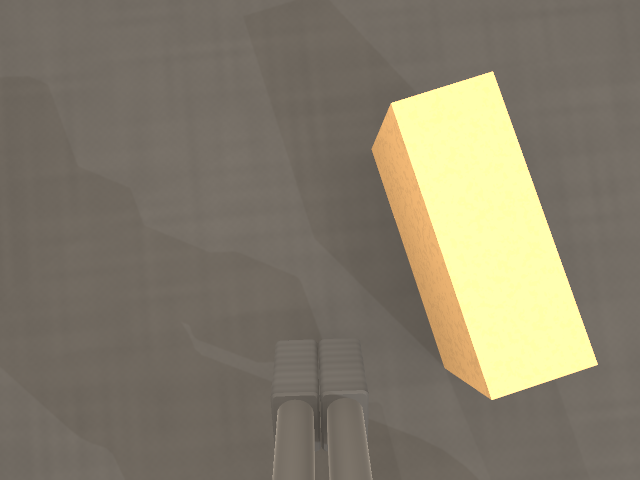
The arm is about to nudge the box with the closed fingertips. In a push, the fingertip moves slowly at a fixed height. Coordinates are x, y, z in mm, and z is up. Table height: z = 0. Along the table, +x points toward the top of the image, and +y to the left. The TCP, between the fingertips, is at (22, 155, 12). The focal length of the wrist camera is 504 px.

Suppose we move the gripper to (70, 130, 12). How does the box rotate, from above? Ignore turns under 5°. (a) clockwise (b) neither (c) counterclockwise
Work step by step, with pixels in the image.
The push goes from (318, 366) to (415, 177).
In the image, it goes mostly up.
The center of mass is at (465, 238). Projected to the push's height, it's at (457, 241).
The push's line passes left of the center of mass.
Pushing up, left of the center of mass, turns it clockwise.
Answer: a

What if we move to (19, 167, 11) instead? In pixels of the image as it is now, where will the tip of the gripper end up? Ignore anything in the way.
(267, 378)

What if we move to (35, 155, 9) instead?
(318, 313)

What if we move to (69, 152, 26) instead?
(331, 167)

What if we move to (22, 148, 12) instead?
(346, 366)

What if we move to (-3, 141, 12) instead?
(374, 471)

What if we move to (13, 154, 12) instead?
(319, 403)
